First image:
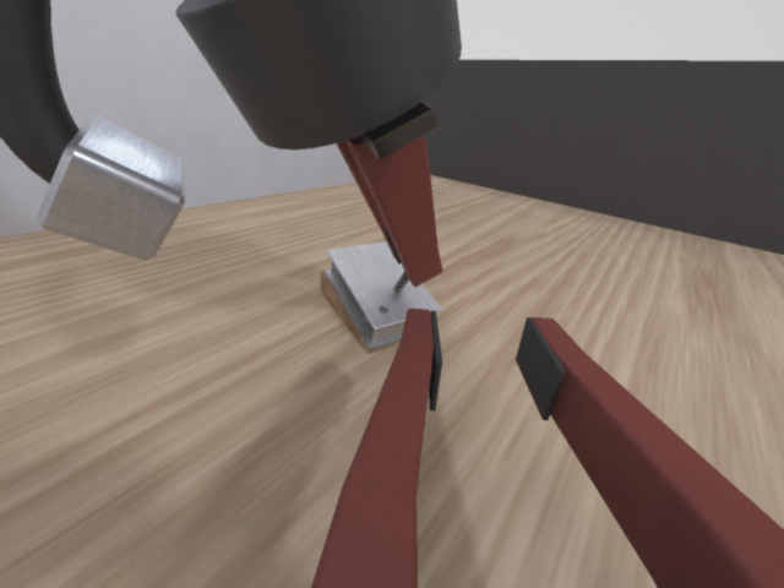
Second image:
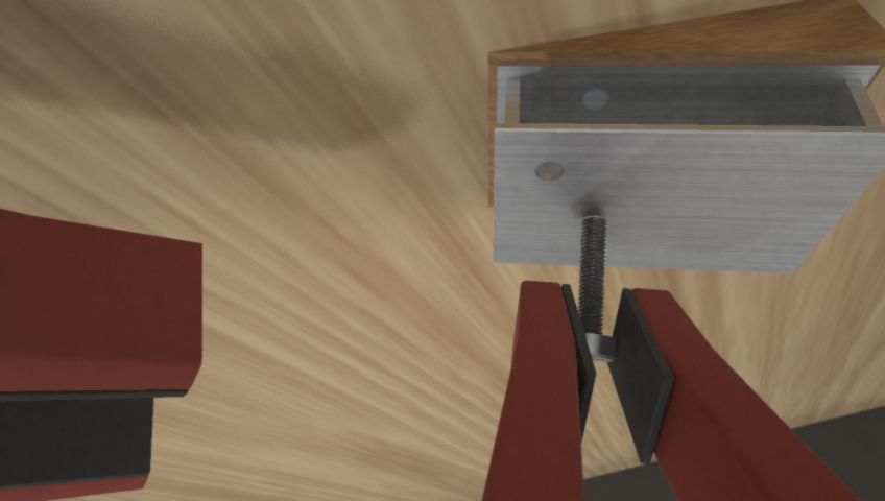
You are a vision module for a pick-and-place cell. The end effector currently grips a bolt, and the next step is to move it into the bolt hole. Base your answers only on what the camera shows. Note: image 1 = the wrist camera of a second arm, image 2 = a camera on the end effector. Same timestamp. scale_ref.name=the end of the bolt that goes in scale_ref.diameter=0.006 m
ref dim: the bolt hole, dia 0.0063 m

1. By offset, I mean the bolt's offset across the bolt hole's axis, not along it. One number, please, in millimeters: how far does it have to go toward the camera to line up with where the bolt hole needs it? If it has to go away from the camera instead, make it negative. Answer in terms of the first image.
+19.1 mm
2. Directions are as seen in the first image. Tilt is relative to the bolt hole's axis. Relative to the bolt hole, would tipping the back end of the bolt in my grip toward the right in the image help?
No
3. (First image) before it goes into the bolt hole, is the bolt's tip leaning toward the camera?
yes
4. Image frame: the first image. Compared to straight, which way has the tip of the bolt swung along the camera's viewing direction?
Toward the camera
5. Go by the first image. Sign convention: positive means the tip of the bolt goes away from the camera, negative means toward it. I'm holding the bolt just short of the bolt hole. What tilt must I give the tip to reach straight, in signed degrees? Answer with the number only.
9
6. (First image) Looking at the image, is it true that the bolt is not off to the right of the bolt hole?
No
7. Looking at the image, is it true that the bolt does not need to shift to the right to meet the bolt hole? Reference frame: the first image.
Yes
